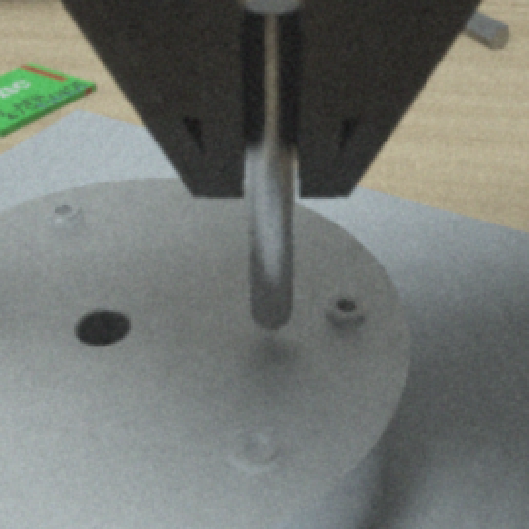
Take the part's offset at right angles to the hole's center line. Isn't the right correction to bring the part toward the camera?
No

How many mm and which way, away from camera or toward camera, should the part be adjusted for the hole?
3.8 mm away from the camera.

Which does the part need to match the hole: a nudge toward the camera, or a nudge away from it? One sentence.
It needs a nudge away from the camera.

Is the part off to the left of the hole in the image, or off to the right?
It's off to the right.

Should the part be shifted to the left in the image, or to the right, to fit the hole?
It should be shifted to the left.
